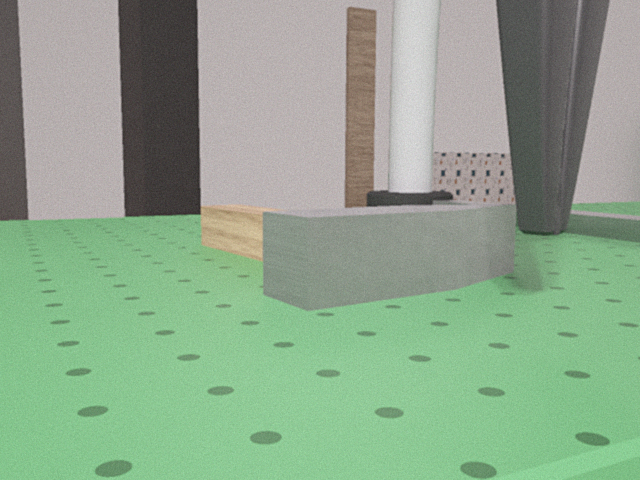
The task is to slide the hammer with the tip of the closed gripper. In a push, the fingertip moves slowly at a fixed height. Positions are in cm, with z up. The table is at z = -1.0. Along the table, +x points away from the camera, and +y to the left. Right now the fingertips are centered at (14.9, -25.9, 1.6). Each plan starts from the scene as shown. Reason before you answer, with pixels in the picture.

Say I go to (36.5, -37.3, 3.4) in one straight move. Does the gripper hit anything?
Path of the gripper's tip: (542, 233) to (602, 170)
Height above the table: 2.6 cm to 4.4 cm
Nothing is in the way.
Answer: No.

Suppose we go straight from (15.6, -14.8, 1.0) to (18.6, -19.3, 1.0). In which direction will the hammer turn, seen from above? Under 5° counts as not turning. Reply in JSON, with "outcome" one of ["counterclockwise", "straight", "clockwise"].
Center of mass: (380, 247)
Path: (186, 247) to (327, 237)
The line of the push goes through the center of mass.
That leaves almost no lever to turn it.
Answer: {"outcome": "straight"}

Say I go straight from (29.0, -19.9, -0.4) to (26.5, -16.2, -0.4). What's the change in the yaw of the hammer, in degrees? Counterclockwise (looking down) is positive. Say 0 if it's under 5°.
Center of mass: (380, 247)
Path: (335, 241) to (261, 246)
Looking along the push, its line passes 8.4 cm right of the center of mass.
Pushing on the right turns it counterclockwise.
Answer: 21
